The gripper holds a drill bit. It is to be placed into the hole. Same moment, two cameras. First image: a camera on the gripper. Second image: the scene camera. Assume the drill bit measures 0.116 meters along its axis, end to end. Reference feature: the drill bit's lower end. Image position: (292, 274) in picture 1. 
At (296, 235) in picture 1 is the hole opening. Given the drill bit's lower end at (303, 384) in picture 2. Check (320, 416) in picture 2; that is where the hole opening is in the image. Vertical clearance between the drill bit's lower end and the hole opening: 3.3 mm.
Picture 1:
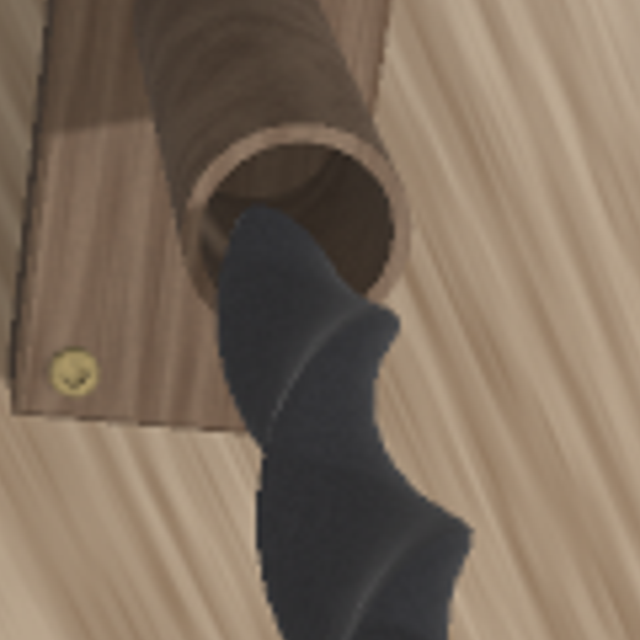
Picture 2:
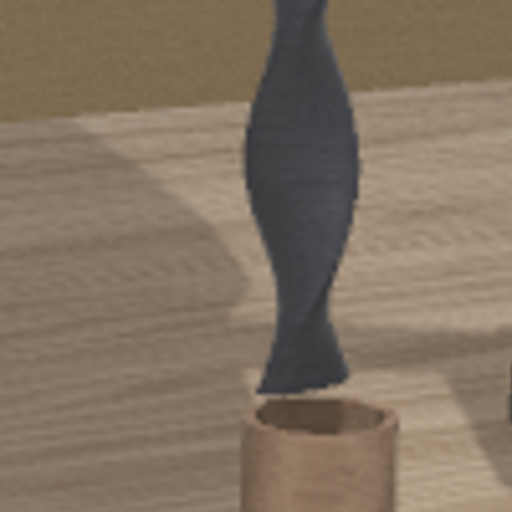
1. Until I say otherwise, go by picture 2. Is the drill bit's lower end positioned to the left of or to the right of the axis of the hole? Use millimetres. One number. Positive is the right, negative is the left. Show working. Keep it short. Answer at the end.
Leading end at (303, 384), hole at (320, 416)
Gap along the axis ≈ 3.3 mm
Pushed straight in, it lands at (303, 415)
Its miss has a component of 17.5 px to the left
Scale that way ≈ 9.46 px/mm
Offset = 17.5 / 9.46 = 1.8 mm
So: -1.8
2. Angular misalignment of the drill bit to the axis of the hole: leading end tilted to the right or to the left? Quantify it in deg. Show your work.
Leading end at (303, 384)
30 mm back along its center line: (300, 106)
If it were straight, that would be at (310, 106)
The difference has a component of 9.6 px to the left
At about 9.62 px/mm, that's 9.6 / 9.62 = 1.0 mm
Its tail end leans asin(1.0 / 30) = 2° that way, so its leading end points to the right
So: right, 2°
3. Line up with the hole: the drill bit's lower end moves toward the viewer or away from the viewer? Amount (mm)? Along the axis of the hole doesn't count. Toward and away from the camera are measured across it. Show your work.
Picture 2: leading end at (303, 384), hole at (320, 416)
Picture 1: leading end at (292, 274), hole at (296, 235)
Let g be the gap along the axis, d the offset away from picture 2's camera, and s the offset to the right in picture 2
s ≈ -1.8 mm
In picture 2 it looks 3.3 mm out along the axis: 0.96 g + 0.27 d = 3.3
In picture 1 it looks -1.2 mm across the axis (right is positive): -0.9 d + 0.43 s = -1.2
Solving: g = 3.3 mm, d = 0.5 mm
So: toward, 0.5 mm
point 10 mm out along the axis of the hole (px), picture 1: (313, 284)
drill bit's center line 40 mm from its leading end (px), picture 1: (361, 534)
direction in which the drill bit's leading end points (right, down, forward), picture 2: [0.00, 0.98, 0.21]
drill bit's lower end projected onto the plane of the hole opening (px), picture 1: (287, 259)
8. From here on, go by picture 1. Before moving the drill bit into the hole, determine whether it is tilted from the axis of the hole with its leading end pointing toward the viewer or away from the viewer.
toward
